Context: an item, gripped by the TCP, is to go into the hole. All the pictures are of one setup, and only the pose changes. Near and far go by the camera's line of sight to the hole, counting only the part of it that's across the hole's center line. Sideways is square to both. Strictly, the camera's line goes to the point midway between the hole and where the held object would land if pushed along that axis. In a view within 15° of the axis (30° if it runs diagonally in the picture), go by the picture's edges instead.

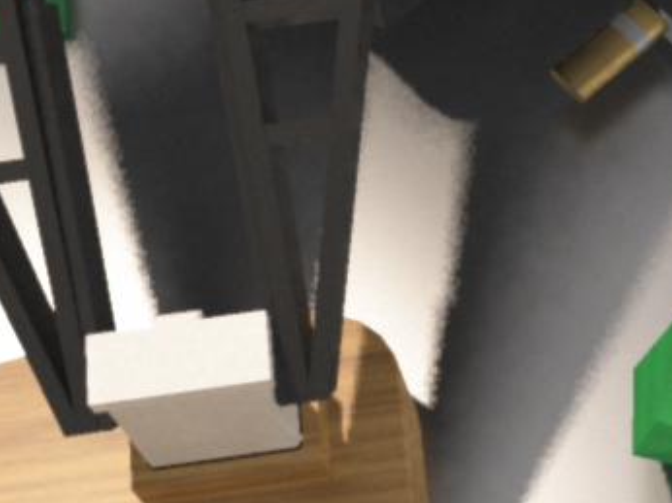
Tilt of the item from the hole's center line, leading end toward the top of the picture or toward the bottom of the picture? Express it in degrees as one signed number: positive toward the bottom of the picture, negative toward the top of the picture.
0

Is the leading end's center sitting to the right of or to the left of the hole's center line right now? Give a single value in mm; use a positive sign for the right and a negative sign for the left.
0.0

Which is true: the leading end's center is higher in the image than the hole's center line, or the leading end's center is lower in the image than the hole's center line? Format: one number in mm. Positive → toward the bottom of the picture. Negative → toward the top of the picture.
0.0

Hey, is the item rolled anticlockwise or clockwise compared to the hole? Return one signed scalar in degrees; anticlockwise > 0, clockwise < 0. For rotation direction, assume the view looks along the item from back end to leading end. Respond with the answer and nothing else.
0

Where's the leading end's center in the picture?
(223, 428)

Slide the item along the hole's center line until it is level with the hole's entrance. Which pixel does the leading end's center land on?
(224, 428)

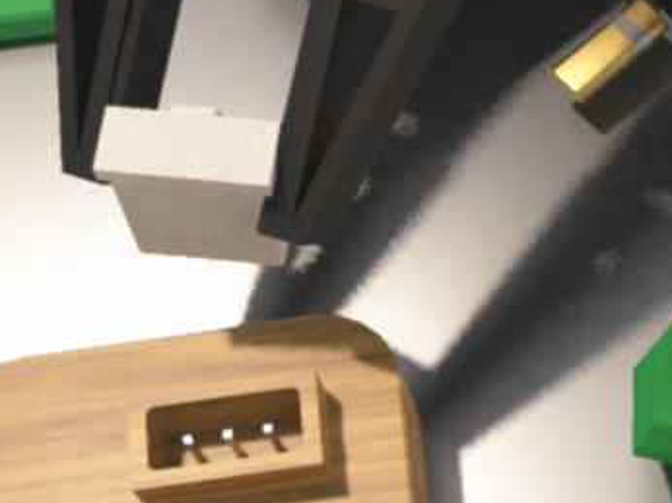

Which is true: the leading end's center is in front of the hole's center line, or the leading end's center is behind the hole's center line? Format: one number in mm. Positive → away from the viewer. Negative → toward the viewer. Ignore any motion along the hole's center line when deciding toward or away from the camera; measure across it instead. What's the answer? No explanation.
19.8

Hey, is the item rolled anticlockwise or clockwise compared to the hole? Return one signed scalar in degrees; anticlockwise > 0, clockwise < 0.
-12

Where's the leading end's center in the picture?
(216, 233)

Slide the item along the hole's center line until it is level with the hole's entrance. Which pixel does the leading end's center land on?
(220, 240)

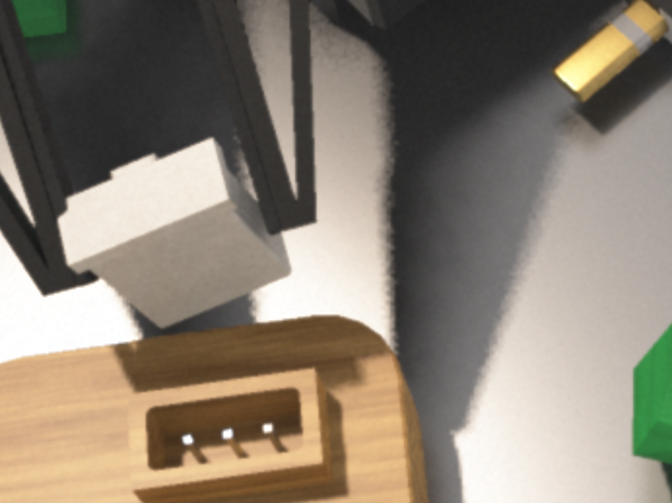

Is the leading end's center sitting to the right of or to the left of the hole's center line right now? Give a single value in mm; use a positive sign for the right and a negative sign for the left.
7.7

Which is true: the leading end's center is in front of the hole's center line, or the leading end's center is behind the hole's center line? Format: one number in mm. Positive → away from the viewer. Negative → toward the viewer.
14.8

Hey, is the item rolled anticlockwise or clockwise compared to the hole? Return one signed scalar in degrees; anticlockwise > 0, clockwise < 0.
10

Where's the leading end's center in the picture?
(220, 276)

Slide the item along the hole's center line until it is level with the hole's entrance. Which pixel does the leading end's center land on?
(224, 284)

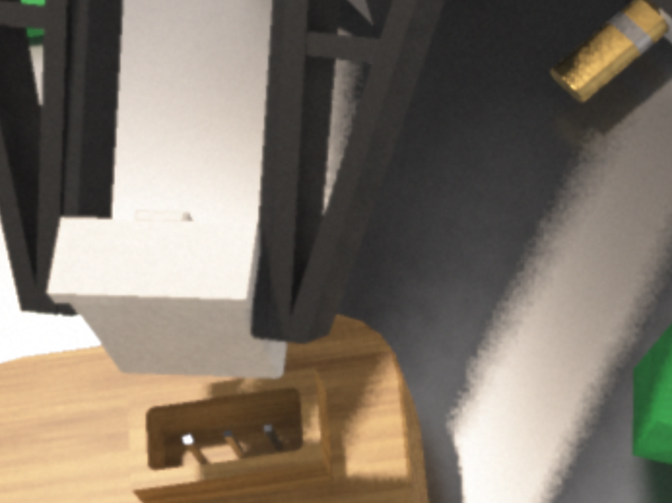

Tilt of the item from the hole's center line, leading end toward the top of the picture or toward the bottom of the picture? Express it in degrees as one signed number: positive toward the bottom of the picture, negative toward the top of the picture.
0

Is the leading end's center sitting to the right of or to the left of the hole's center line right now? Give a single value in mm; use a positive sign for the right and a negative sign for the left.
2.7

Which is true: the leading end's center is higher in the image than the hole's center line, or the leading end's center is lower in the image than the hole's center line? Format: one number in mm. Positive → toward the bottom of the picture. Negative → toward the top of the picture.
-1.1

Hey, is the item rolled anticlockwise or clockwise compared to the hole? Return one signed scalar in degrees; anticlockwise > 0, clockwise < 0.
-11

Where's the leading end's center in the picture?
(205, 344)

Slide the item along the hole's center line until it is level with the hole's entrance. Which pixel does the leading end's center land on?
(250, 418)

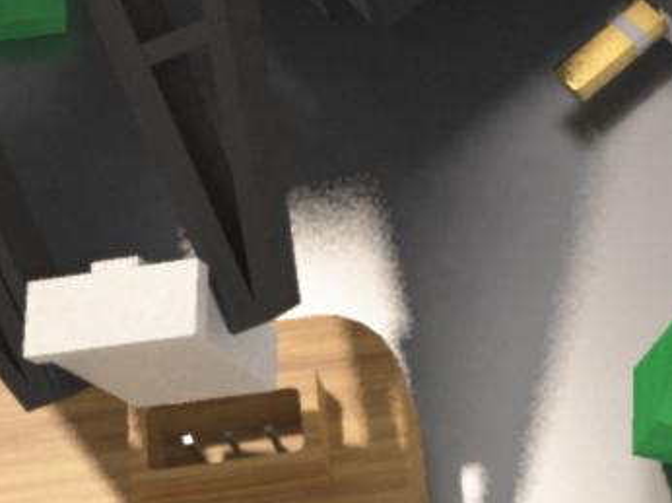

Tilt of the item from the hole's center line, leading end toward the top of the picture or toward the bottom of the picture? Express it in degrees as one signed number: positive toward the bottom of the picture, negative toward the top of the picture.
-5

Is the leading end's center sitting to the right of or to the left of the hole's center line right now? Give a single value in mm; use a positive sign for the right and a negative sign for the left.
0.6

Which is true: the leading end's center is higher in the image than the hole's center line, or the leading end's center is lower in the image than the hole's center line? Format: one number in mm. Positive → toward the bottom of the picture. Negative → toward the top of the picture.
-2.3

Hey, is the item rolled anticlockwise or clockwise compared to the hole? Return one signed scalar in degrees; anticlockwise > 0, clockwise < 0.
-7

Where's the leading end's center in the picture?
(206, 367)

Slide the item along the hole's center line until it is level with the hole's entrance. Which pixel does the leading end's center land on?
(231, 407)

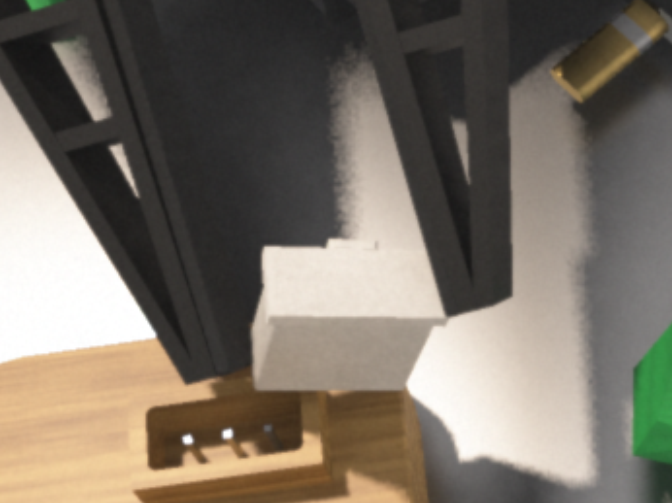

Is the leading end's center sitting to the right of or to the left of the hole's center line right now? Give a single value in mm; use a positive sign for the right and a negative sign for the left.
12.6

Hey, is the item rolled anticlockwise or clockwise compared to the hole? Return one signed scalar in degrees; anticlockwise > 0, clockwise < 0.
0

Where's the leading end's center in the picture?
(328, 362)

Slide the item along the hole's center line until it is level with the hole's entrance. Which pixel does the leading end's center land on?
(333, 372)

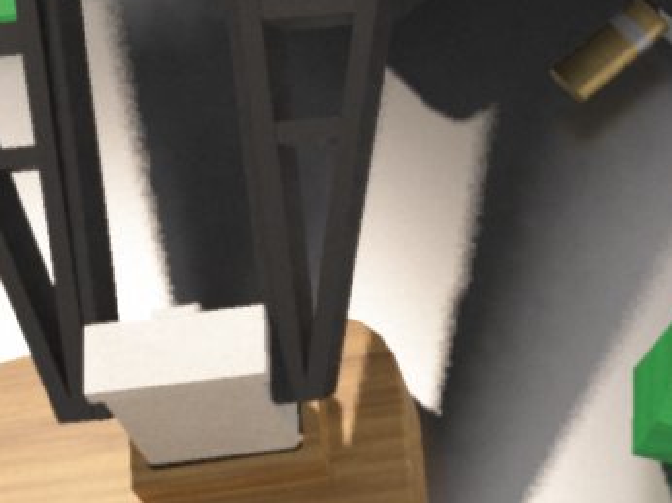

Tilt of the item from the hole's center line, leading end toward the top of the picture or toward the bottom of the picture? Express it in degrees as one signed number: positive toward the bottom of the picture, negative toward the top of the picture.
3

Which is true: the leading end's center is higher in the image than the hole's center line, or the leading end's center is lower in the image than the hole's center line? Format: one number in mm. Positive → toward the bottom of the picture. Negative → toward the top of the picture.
0.0

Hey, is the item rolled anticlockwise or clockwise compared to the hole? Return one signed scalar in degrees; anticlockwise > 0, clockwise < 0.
-2

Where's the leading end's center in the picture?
(223, 427)

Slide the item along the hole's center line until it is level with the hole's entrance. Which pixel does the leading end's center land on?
(224, 428)

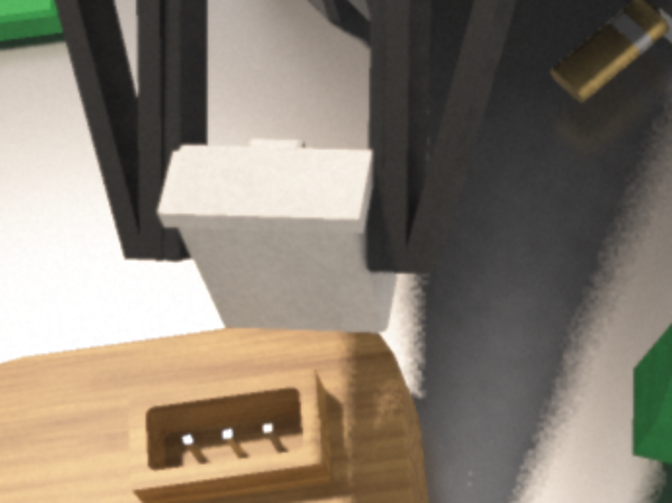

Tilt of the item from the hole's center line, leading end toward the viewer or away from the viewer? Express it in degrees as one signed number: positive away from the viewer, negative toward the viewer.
-8

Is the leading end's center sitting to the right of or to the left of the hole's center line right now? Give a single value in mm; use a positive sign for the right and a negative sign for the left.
13.2

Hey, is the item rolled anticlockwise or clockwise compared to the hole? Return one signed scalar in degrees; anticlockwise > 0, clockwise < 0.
-12

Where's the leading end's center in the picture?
(310, 301)

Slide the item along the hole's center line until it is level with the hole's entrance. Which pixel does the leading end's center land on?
(355, 399)
